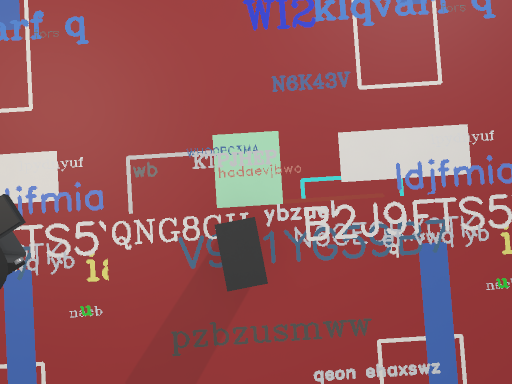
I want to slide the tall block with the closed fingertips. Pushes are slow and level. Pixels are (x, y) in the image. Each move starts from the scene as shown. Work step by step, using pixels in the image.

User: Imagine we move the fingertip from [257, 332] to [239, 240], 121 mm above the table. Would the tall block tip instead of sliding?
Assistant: Center of mass: [243, 248]
The push is 121 mm up, and the edge of the base is 16 mm past the center of mass.
Tipping takes table friction over about 0.1, and most tables have more.
Answer: Yes

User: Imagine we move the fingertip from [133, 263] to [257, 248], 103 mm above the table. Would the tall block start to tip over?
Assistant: Center of mass: [243, 248]
The push is 103 mm up, and the edge of the base is 10 mm past the center of mass.
Tipping takes table friction over about 0.1, and most tables have more.
Answer: Yes.
